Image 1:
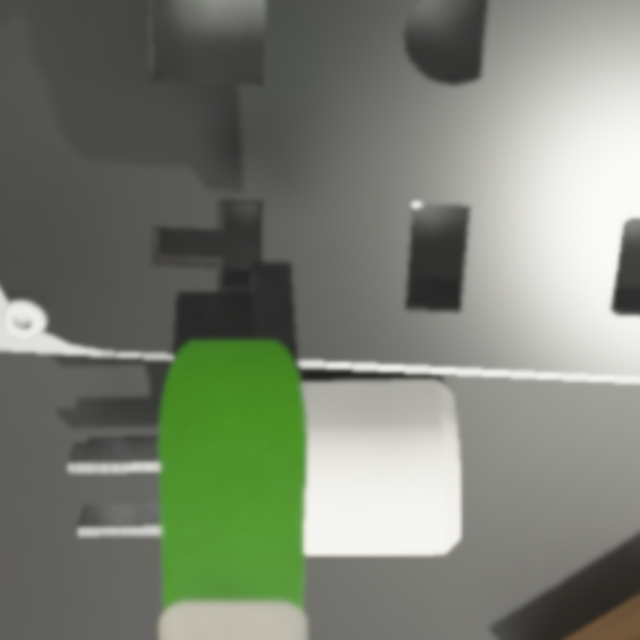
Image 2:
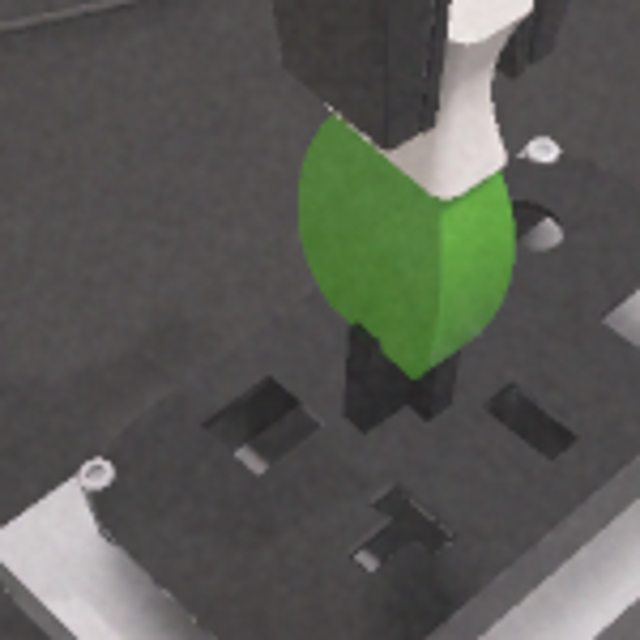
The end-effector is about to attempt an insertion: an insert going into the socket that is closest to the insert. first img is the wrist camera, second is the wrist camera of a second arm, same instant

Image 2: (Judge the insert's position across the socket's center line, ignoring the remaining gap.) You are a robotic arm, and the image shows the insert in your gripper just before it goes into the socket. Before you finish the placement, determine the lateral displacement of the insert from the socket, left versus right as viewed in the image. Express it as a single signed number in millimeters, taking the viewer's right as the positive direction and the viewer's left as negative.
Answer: +2 mm

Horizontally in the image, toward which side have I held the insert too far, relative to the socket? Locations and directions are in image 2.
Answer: The right.

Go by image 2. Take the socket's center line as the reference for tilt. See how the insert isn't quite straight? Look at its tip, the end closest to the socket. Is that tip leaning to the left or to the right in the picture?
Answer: Left

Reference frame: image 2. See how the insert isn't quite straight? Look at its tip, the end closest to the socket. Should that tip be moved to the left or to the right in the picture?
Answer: Right

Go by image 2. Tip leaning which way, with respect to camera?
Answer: Away from the camera.

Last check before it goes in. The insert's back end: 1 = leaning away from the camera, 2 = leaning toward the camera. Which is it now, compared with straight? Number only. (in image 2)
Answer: 2

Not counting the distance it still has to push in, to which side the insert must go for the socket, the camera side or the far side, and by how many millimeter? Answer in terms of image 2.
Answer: To the camera side, 7 mm.

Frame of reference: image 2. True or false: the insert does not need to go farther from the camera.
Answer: True

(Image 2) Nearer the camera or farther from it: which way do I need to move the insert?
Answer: Nearer the camera.
